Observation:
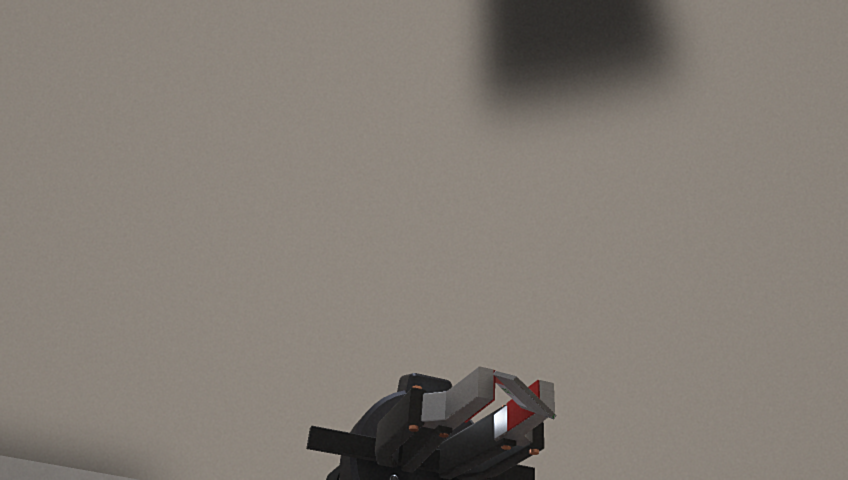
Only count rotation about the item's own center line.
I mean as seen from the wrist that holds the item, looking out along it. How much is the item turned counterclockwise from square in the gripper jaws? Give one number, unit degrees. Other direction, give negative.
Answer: 30
